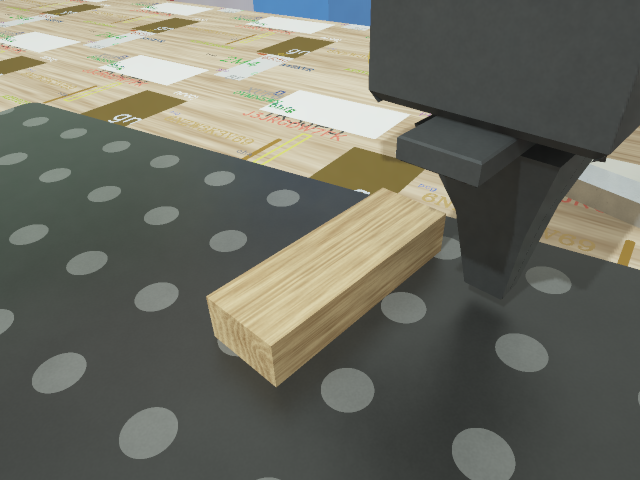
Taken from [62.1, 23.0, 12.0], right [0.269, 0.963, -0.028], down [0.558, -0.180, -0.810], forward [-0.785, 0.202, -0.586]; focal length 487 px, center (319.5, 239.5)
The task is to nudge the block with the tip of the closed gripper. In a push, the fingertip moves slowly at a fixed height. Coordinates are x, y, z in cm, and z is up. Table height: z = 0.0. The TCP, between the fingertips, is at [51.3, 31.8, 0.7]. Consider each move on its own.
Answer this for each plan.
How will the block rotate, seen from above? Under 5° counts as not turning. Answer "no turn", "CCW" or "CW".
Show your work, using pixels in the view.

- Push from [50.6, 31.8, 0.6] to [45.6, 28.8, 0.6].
Center of mass: [338, 270]
Path: [476, 272] to [353, 215]
Looking along the push, its line passes 3.4 cm right of the center of mass.
Pushing on the right turns it counterclockwise.
Answer: CCW

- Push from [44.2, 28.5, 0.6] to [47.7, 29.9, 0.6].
Center of mass: [338, 270]
Path: [337, 199] to [398, 238]
Looking along the push, its line passes 3.3 cm left of the center of mass.
Pushing on the left turns it clockwise.
Answer: CW

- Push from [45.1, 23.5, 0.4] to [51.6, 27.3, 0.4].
Center of mass: [338, 270]
Path: [227, 235] to [370, 323]
Looking along the push, its line passes 0.9 cm right of the center of mass.
Pushing on the right turns it counterclockwise.
Answer: CCW

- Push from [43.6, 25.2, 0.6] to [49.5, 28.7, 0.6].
Center of mass: [338, 270]
Path: [262, 205] to [385, 271]
Looking along the push, its line passes 1.3 cm left of the center of mass.
Pushing on the left turns it clockwise.
Answer: CW

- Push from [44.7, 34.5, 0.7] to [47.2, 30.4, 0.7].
Center of mass: [338, 270]
Path: [465, 182] to [404, 226]
The line of the push goes through the center of mass.
That leaves almost no lever to turn it.
Answer: no turn

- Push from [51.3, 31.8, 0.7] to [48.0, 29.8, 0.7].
Center of mass: [338, 270]
Path: [489, 285] to [397, 241]
Looking along the push, its line passes 3.1 cm right of the center of mass.
Pushing on the right turns it counterclockwise.
Answer: CCW
